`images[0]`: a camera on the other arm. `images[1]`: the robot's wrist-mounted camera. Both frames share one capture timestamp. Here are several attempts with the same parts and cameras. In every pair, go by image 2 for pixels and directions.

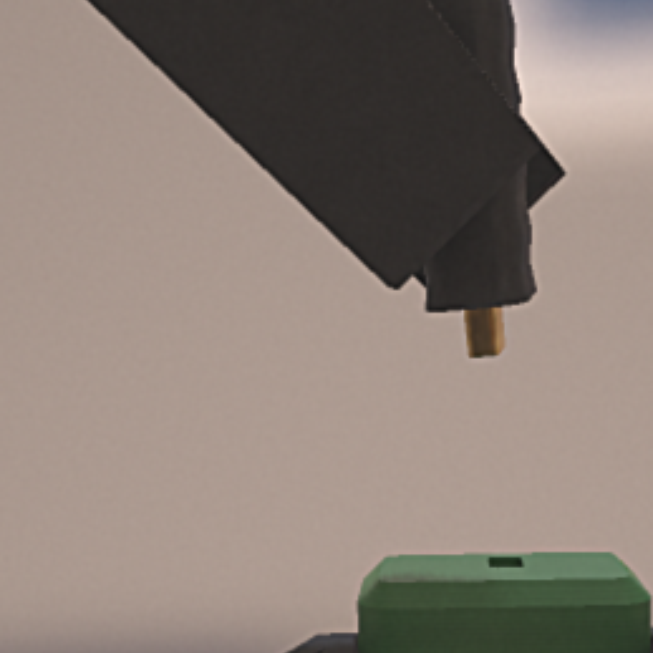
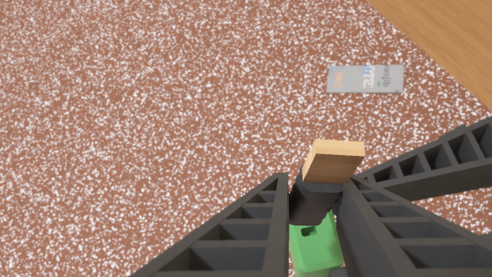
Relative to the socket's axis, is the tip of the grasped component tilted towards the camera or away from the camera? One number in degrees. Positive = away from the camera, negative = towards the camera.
2
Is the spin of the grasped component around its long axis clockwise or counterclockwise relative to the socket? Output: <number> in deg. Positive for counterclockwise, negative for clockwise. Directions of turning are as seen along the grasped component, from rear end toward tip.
-11
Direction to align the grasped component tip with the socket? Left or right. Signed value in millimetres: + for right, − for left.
3.4
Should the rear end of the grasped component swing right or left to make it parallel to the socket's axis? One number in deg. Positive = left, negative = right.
9
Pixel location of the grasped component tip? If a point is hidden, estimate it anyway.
x=301, y=215

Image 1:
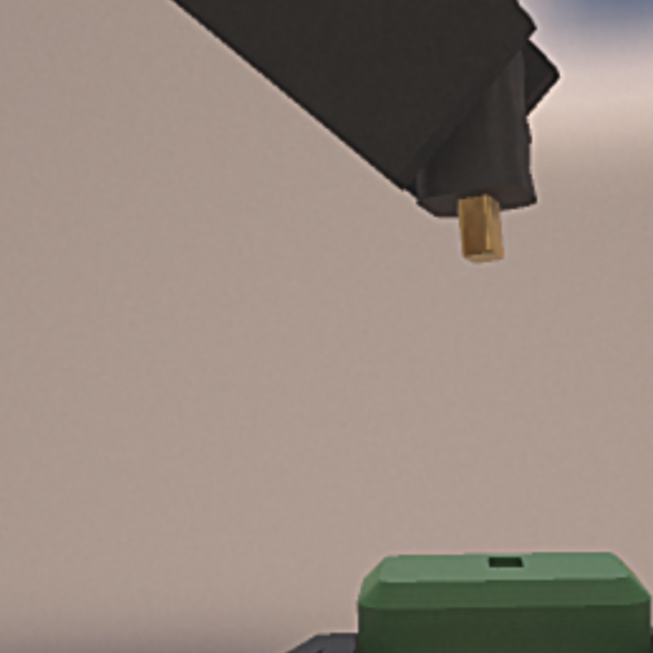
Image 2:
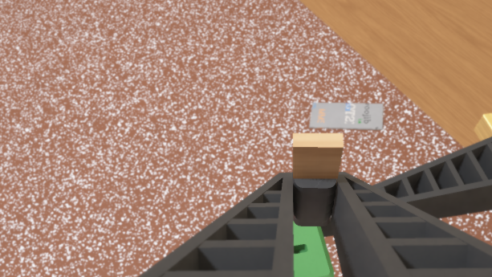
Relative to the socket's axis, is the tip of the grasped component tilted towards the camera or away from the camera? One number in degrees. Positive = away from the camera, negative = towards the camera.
7
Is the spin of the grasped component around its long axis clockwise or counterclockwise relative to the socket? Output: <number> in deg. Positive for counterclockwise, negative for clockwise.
-14
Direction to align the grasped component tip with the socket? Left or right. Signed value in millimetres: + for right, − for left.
-1.4
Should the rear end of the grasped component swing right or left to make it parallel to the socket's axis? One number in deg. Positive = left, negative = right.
-3
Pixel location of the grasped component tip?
x=311, y=217
